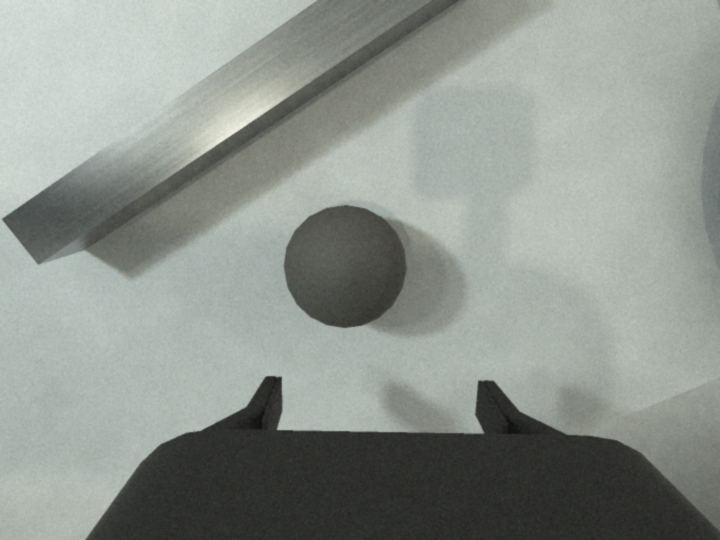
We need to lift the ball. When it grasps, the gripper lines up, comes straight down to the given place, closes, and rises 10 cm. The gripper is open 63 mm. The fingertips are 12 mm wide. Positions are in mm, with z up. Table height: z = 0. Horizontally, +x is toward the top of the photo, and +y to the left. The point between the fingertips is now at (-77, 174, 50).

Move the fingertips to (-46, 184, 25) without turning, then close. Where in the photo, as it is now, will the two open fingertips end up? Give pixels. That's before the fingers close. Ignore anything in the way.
(262, 280) and (436, 284)

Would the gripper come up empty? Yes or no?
No
